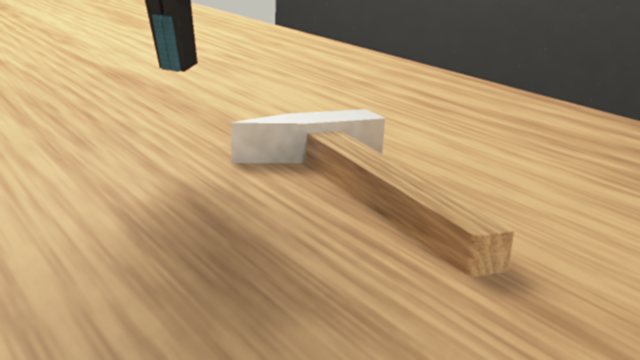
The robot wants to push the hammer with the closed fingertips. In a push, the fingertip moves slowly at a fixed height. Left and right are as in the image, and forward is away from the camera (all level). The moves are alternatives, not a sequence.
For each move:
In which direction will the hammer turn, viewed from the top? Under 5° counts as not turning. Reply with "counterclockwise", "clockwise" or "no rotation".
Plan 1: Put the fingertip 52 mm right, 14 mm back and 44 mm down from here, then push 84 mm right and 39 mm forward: counterclockwise
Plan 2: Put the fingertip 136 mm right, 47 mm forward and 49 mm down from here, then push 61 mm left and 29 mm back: no rotation
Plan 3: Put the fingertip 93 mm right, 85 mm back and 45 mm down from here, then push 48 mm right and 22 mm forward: counterclockwise
